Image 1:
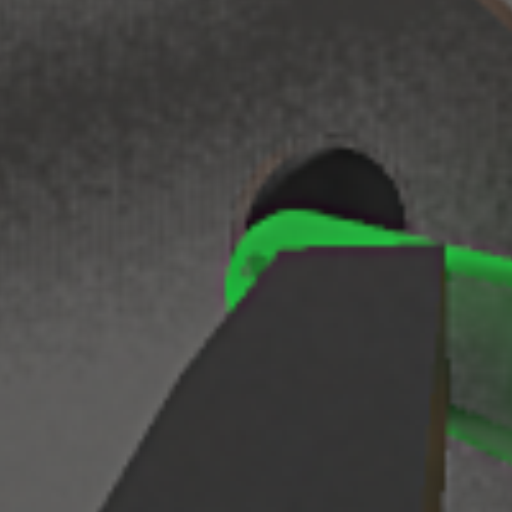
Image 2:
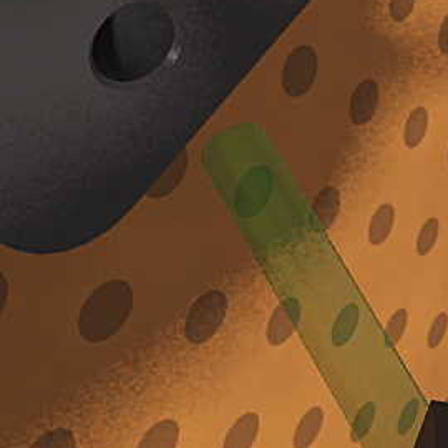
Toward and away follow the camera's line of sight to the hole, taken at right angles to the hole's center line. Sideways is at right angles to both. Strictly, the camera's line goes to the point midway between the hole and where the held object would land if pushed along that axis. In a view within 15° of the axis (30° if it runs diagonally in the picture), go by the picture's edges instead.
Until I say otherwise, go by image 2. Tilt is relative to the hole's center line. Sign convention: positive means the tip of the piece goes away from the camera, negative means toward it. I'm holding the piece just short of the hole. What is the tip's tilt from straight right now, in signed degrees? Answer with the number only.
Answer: -16
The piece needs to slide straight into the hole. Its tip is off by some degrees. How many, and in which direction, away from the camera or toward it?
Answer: 16 degrees, toward the camera.
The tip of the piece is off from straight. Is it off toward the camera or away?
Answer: toward
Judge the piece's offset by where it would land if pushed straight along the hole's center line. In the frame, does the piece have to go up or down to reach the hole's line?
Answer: It has to go up in the frame.
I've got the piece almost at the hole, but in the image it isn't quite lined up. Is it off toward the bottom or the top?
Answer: bottom
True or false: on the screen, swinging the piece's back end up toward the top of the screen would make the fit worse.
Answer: False
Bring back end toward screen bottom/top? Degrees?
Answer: Toward screen top, 19°
